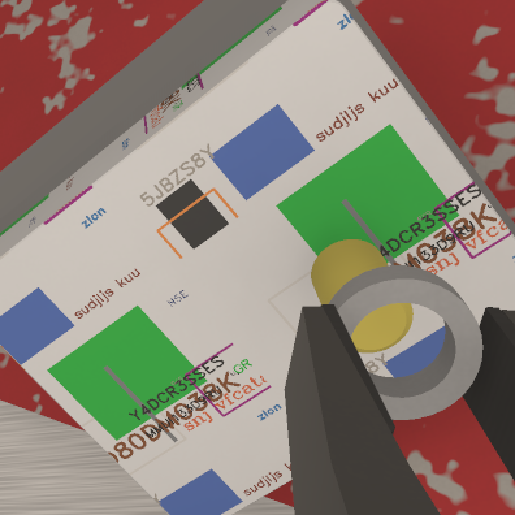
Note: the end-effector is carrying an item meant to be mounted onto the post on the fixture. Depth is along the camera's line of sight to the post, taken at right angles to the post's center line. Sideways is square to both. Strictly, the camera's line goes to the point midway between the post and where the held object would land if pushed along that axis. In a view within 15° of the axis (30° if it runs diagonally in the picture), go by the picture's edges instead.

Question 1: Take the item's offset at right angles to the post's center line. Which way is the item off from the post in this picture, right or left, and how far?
Right, 2 mm
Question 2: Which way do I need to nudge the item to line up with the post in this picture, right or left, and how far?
Left, 2 mm
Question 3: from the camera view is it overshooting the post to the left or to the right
to the right
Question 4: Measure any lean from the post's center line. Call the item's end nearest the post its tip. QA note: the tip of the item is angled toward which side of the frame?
Right
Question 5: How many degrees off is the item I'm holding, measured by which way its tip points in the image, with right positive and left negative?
1.9°
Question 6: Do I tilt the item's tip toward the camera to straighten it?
Yes.
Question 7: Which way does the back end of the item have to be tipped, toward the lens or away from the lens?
Away from the lens
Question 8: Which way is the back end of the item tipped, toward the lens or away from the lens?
Toward the lens
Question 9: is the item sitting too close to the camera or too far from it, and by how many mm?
too close to the camera, 3 mm
